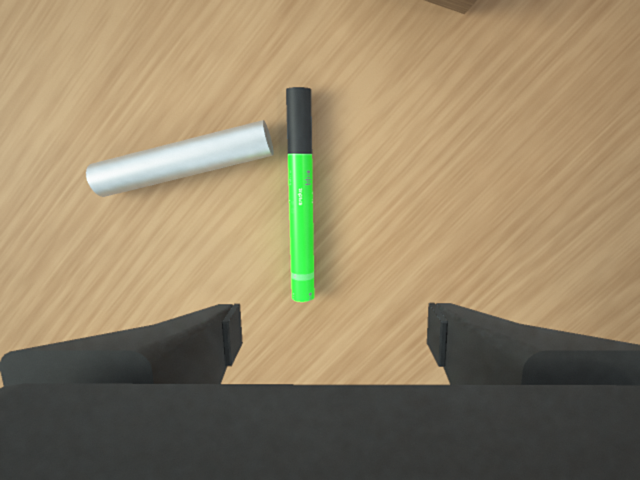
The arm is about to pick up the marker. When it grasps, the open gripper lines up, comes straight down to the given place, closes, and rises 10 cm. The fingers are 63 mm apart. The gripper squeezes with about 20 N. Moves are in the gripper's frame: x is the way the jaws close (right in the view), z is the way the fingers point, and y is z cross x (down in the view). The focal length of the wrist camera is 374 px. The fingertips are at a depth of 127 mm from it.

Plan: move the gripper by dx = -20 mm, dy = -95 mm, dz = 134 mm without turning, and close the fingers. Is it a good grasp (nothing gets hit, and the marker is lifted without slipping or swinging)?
Yes.

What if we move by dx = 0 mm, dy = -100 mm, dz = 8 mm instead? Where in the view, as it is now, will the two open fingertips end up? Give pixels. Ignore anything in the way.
[228, 9] and [434, 2]

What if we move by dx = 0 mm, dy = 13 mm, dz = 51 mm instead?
[268, 303] and [399, 302]

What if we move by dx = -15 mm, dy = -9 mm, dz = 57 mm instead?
[237, 255] and [366, 254]

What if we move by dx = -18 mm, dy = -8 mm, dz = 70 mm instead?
[238, 251] and [359, 250]

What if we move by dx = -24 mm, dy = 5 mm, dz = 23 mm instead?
[197, 310] and [352, 310]

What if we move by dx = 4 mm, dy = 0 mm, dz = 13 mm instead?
[260, 309] and [429, 308]

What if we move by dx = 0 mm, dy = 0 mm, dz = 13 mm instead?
[249, 308] and [418, 308]

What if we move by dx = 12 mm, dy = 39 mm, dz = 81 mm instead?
[299, 325] and [409, 324]
